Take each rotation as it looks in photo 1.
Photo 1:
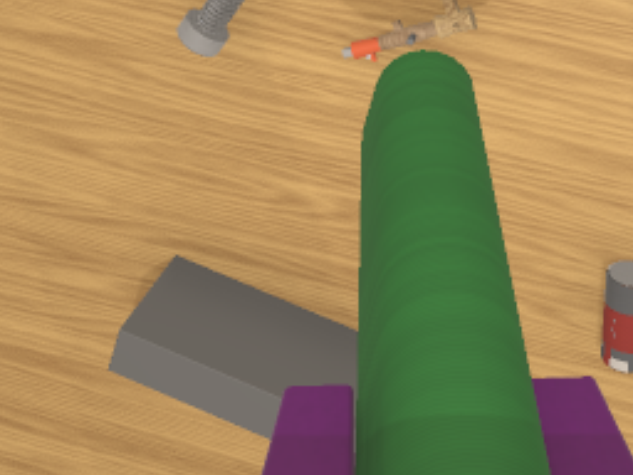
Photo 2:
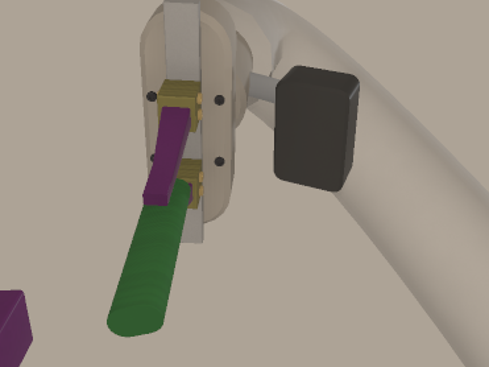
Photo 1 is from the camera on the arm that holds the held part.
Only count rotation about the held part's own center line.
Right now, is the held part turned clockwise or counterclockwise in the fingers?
Clockwise
